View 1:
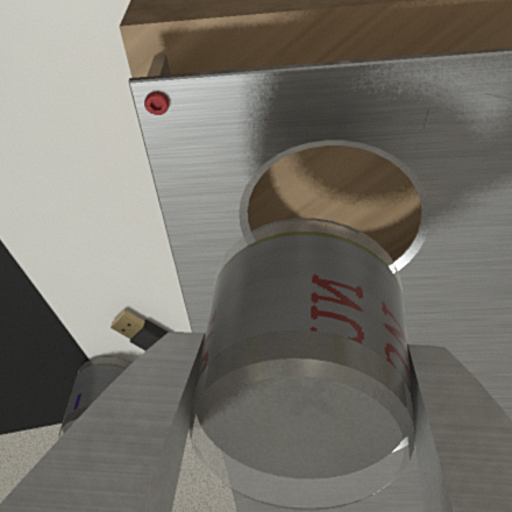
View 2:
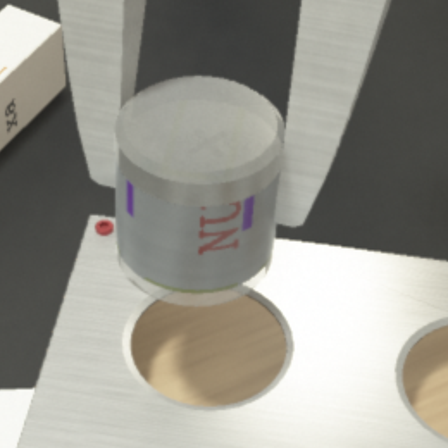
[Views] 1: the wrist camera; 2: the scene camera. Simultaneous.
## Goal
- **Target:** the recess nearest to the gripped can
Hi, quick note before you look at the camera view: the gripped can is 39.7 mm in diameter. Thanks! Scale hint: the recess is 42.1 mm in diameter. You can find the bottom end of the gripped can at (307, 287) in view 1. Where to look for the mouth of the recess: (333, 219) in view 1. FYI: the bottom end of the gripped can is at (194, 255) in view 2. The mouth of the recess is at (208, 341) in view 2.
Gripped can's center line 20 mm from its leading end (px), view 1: (304, 354)
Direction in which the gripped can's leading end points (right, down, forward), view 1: [0.08, -0.59, 0.81]
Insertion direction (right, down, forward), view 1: [0.08, -0.63, 0.77]
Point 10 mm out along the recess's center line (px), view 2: (209, 317)
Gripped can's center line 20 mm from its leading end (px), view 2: (196, 196)
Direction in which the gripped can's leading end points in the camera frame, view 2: [0.00, 0.70, 0.71]
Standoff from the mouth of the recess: 28.0 mm
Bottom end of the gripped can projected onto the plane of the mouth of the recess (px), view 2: (192, 326)
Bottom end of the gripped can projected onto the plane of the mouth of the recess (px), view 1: (311, 206)
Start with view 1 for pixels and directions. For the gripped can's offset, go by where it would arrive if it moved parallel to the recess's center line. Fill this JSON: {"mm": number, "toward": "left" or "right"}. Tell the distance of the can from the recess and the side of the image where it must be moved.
{"mm": 5.5, "toward": "right"}
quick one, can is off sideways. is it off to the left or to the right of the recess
to the left
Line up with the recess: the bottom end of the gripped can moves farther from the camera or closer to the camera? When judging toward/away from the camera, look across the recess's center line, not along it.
Farther
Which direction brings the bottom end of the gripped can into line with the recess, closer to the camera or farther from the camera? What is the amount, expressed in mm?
3.8 mm farther
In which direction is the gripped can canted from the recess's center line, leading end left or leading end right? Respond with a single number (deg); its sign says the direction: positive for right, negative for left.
0
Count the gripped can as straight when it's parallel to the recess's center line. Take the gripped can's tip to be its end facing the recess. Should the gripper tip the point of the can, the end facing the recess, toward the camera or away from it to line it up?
Toward the camera
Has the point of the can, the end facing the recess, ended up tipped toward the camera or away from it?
Away from it
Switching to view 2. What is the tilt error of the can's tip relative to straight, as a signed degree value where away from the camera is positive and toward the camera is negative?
-3°
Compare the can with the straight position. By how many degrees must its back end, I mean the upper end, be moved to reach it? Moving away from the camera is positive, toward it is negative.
-3°
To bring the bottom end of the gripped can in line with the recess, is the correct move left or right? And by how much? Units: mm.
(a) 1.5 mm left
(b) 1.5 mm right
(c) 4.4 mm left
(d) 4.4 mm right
d
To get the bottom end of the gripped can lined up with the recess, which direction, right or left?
Right
